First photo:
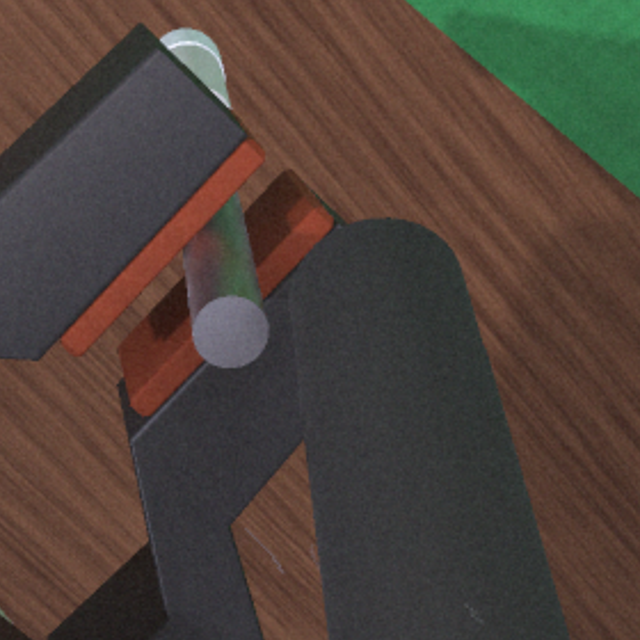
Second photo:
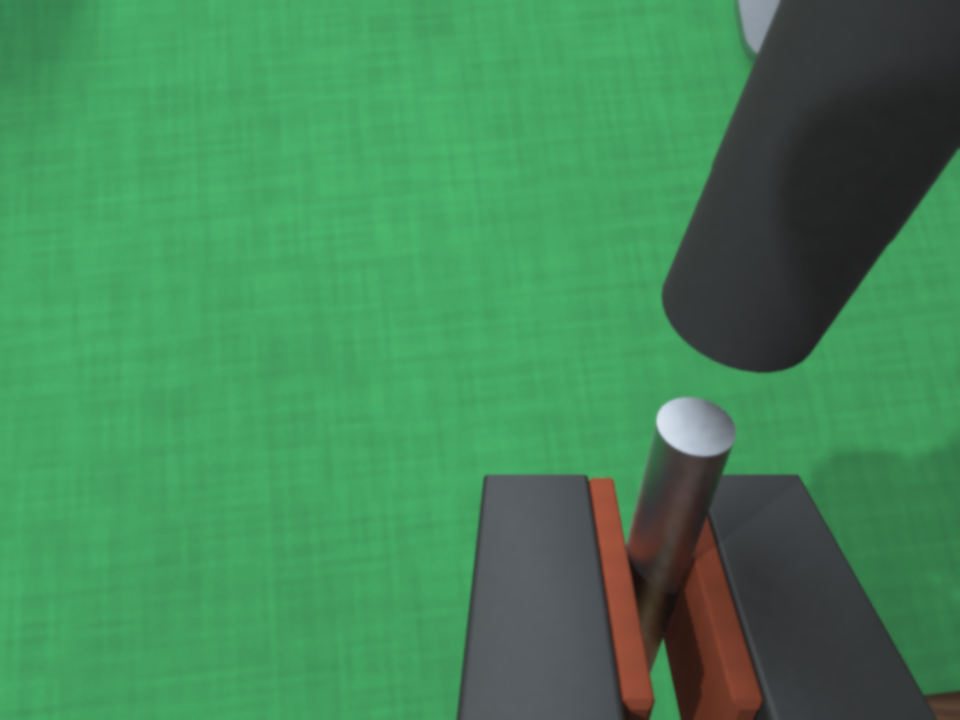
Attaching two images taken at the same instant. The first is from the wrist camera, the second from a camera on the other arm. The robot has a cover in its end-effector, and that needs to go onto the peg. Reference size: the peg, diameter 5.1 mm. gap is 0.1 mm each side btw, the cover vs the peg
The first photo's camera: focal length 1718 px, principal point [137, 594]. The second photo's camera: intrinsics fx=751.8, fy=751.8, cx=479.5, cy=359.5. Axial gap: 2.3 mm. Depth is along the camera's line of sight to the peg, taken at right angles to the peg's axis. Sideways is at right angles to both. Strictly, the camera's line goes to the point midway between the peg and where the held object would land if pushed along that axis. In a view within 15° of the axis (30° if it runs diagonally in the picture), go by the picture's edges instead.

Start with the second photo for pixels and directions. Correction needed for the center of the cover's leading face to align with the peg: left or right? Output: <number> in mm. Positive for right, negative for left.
-0.4
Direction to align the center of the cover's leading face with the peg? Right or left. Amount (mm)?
Left, 0.4 mm
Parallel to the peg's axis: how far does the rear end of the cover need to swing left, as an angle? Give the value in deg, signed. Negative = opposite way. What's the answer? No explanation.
+8
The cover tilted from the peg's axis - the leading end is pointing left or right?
Left
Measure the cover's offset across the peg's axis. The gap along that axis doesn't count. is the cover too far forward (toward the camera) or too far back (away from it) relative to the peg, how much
too far back, 9.8 mm
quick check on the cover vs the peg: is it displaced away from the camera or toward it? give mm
away from the camera, 9.8 mm
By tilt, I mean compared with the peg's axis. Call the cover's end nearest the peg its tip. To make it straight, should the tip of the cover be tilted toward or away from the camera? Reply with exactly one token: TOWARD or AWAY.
TOWARD
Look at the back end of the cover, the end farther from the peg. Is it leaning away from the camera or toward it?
Toward it
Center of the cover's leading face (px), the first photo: [376, 295]
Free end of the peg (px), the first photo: [230, 332]
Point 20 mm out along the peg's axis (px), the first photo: [252, 459]
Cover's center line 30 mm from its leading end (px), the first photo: [435, 585]
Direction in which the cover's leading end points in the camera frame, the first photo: [0.01, -0.63, 0.77]
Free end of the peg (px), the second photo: [696, 425]
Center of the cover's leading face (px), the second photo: [737, 312]
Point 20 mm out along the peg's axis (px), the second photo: [779, 147]
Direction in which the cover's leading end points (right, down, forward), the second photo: [-0.10, 0.62, 0.78]
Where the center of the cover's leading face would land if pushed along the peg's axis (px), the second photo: [730, 336]
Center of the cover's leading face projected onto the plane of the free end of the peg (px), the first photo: [371, 283]
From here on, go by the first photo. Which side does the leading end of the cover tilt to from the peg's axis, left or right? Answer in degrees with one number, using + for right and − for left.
+4
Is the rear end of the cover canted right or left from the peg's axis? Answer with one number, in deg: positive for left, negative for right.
+4
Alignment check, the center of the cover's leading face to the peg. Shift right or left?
Left
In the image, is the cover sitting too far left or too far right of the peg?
Right
